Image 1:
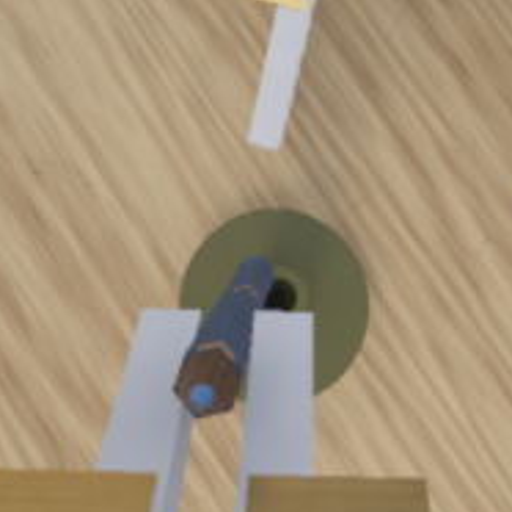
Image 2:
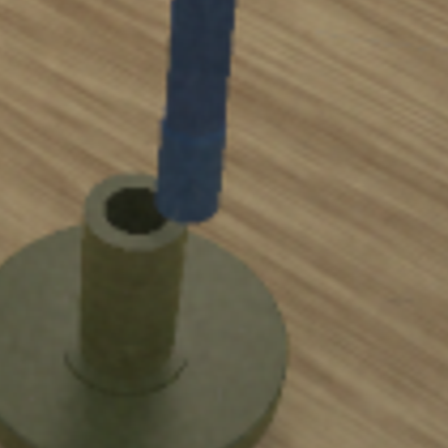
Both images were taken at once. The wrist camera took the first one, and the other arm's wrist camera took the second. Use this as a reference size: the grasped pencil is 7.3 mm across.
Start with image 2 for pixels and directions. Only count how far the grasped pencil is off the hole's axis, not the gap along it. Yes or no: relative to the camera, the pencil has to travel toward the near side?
No
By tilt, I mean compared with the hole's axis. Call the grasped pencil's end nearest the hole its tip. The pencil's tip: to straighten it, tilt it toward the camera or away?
Away, by 6.2°.
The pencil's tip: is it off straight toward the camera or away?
Toward, by 6.2°.
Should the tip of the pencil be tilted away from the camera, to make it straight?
Yes
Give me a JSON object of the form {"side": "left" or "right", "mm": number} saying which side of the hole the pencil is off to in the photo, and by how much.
{"side": "right", "mm": 5.8}
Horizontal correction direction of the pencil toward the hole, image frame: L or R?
L
